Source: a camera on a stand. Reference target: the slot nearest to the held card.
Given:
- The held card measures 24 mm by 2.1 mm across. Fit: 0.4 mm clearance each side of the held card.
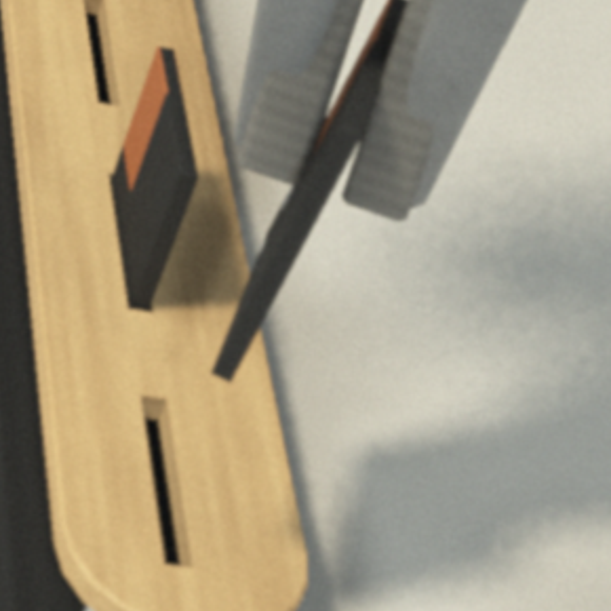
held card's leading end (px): [249, 305]
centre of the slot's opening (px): [165, 478]
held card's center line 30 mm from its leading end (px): [369, 76]
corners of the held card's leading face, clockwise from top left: [267, 232], [285, 241], [230, 384], [209, 374]
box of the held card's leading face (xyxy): [209, 232, 285, 384]
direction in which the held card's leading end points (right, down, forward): [-0.33, 0.71, 0.62]
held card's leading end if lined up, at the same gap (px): [235, 305]
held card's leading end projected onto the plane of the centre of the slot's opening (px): [179, 477]
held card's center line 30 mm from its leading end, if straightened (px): [349, 59]

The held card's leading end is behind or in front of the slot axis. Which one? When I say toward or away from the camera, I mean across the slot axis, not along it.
behind

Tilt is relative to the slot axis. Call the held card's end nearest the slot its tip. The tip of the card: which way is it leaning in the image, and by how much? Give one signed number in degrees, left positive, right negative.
4°

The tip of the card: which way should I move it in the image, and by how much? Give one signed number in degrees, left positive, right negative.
-4°

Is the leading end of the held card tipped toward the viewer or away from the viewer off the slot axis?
away

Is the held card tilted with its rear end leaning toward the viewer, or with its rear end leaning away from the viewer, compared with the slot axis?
toward

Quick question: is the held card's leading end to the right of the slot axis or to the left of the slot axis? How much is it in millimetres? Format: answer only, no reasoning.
right, 1.3 mm

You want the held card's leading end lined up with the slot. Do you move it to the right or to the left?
left

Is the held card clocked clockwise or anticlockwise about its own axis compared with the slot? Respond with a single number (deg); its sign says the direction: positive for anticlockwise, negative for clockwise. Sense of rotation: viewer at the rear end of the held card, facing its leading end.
-21

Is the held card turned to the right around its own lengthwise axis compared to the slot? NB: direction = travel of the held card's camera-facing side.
no
